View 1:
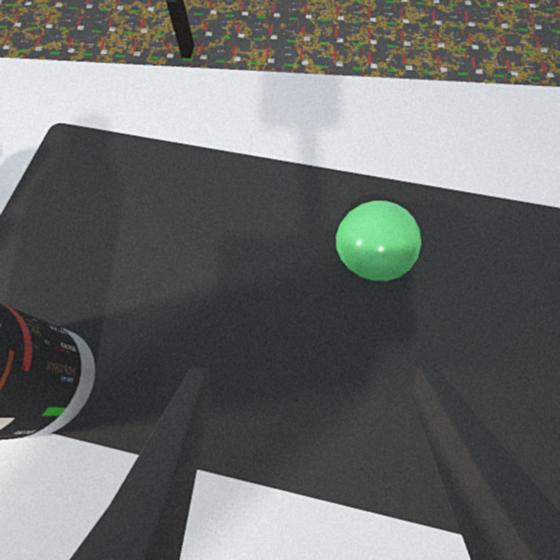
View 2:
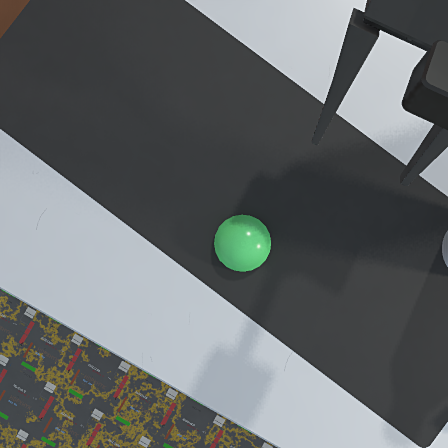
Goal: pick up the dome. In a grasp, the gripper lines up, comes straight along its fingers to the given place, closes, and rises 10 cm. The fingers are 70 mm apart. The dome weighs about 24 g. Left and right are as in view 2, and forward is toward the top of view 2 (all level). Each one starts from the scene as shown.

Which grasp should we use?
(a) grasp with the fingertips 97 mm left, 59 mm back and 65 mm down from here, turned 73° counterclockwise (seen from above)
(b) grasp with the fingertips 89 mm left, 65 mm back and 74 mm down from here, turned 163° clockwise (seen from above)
(b)

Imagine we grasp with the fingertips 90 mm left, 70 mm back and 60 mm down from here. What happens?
It slips out of the fingers as they lift.

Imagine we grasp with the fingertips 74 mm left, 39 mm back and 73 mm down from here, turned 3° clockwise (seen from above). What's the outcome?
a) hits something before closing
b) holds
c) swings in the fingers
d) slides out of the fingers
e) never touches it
e
